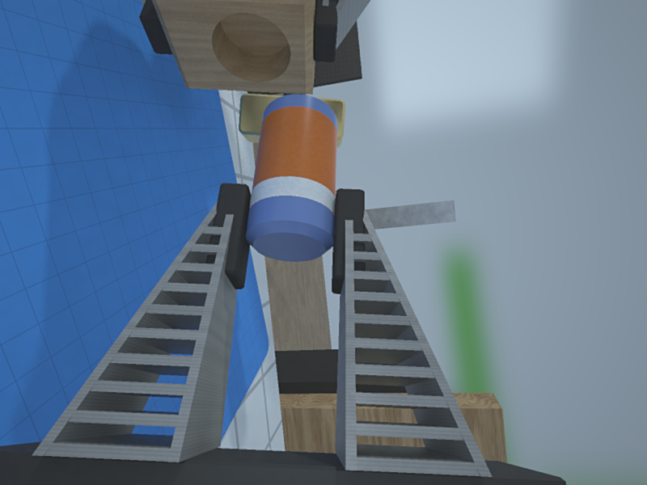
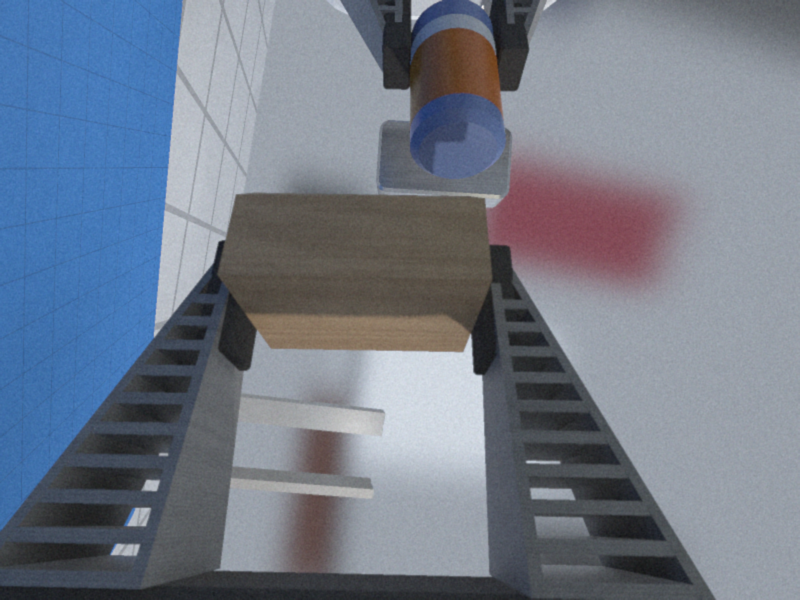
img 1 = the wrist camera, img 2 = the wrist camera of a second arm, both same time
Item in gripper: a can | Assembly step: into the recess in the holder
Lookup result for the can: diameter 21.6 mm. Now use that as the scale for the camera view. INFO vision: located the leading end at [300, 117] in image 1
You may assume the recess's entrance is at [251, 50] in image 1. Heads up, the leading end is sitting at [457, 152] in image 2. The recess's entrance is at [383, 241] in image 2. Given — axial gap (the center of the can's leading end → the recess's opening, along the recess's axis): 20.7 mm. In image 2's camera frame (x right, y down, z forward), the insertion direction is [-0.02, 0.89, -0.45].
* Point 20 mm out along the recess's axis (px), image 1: [242, 99]
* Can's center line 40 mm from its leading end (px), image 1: [289, 241]
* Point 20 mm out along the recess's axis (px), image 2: [386, 170]
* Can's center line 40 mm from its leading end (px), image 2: [451, 39]
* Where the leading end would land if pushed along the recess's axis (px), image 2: [461, 228]
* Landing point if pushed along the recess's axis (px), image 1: [304, 68]
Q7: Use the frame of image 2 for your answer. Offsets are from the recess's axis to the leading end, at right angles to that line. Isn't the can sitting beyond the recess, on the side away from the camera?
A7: No
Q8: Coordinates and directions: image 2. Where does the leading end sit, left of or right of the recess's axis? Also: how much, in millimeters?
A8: Right, 16.4 mm
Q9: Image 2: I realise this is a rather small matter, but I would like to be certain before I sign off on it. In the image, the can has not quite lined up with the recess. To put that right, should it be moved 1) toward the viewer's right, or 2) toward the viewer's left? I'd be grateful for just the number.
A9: 2
